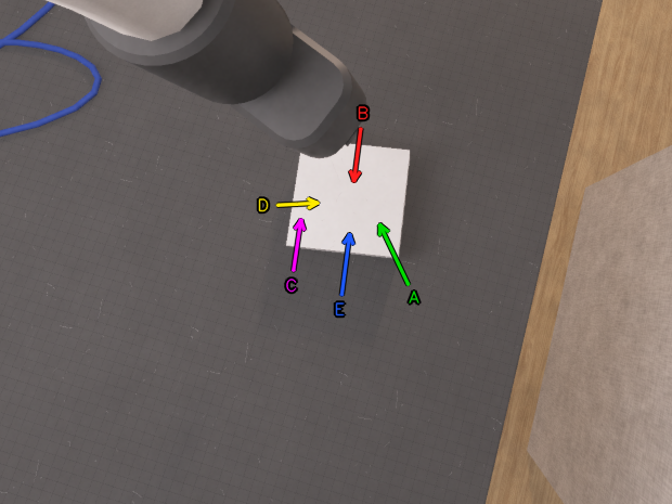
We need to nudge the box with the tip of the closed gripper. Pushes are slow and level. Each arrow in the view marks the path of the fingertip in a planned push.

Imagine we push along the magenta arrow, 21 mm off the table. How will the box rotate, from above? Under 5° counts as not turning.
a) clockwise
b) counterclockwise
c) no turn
a
